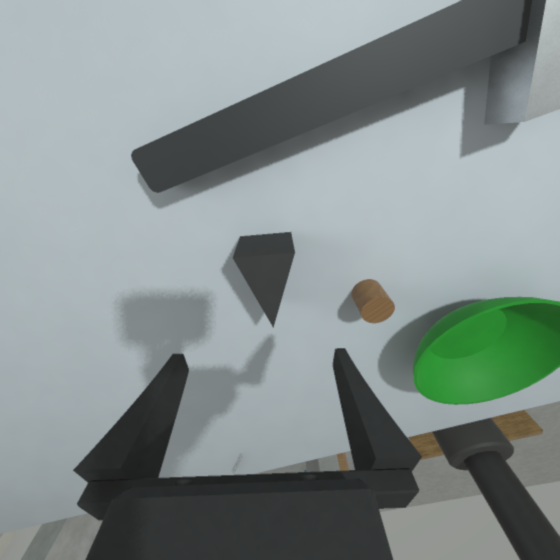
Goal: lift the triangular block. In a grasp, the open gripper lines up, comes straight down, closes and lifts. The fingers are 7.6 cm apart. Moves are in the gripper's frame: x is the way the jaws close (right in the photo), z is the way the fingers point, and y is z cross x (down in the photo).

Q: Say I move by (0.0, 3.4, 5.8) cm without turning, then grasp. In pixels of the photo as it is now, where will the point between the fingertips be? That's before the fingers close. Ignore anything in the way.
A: (267, 327)

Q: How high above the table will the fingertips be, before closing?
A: 2.2 cm

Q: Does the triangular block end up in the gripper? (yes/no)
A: no

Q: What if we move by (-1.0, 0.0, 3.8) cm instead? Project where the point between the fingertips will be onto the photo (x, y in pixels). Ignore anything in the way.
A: (247, 311)

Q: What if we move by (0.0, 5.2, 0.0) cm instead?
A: (265, 413)
